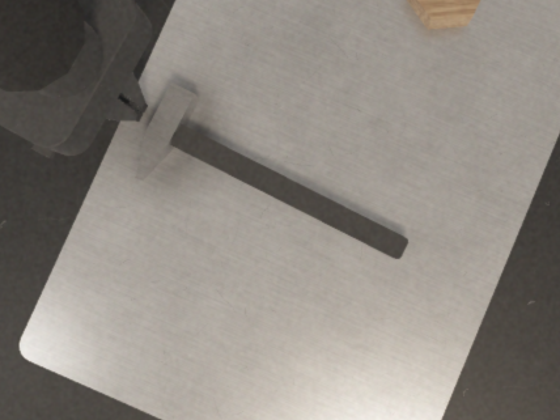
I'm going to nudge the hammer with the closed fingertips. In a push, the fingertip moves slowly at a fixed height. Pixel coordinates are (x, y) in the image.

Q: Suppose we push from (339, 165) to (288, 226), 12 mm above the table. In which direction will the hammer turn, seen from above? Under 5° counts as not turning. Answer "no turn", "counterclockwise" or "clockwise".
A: clockwise
